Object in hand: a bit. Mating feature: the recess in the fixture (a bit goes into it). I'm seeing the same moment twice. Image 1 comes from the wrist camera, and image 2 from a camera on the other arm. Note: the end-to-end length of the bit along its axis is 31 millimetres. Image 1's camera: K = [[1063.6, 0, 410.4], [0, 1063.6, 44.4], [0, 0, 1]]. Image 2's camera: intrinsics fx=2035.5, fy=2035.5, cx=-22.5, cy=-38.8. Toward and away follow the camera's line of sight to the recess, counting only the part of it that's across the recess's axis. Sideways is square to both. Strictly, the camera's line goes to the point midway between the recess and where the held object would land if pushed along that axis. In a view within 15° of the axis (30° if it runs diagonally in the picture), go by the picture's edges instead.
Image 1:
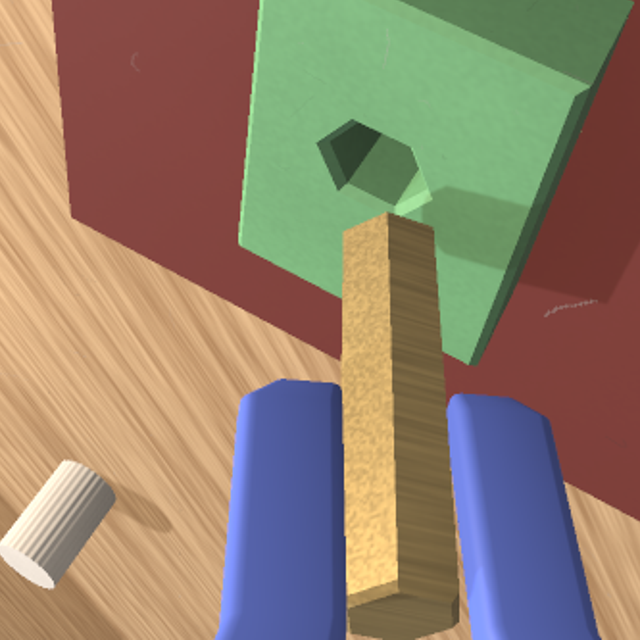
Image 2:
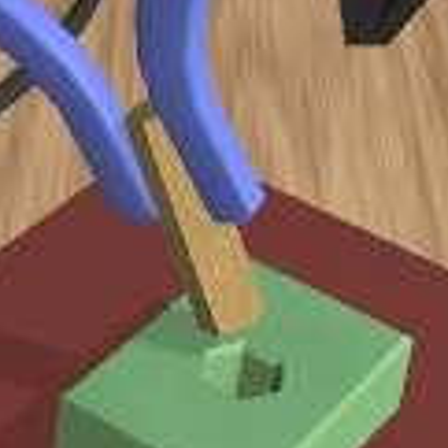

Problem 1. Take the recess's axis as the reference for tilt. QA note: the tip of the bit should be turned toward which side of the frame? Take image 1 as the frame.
Right
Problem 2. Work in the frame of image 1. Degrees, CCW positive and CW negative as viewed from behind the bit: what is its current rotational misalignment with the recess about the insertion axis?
-18°
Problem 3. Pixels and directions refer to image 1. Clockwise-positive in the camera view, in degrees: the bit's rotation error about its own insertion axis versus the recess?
18°
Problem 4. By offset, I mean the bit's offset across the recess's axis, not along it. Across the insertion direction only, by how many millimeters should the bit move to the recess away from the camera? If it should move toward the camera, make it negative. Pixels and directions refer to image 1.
-2.3 mm
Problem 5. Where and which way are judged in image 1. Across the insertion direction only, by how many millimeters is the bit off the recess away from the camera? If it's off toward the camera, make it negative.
+2.3 mm
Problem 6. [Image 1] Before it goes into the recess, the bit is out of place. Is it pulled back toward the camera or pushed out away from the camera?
Pushed out
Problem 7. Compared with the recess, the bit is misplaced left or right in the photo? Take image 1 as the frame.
Right
